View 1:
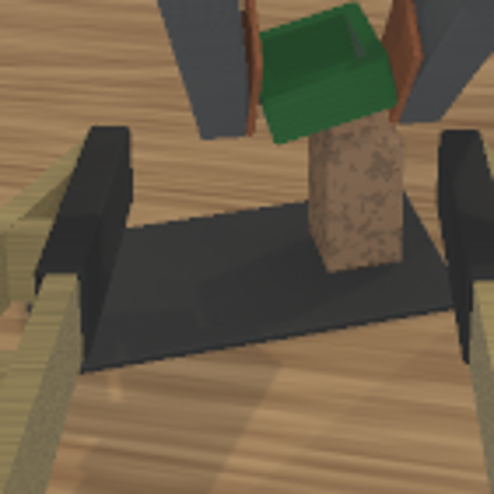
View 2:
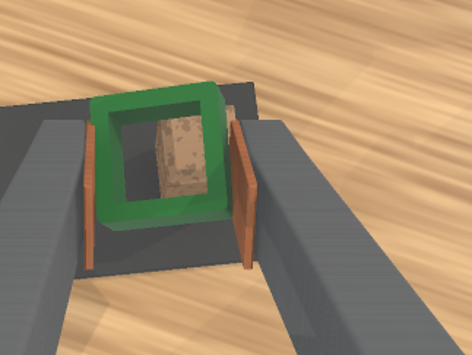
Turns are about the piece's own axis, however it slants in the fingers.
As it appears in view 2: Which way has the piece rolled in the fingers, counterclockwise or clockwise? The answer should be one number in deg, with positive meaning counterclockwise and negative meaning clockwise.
4

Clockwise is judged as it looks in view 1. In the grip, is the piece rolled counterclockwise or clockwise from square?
counterclockwise

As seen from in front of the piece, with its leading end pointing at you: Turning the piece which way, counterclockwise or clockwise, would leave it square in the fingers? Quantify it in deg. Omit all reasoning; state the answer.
counterclockwise, 4°

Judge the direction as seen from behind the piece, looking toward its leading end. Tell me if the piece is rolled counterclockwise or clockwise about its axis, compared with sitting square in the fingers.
counterclockwise

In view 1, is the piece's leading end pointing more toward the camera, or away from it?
away
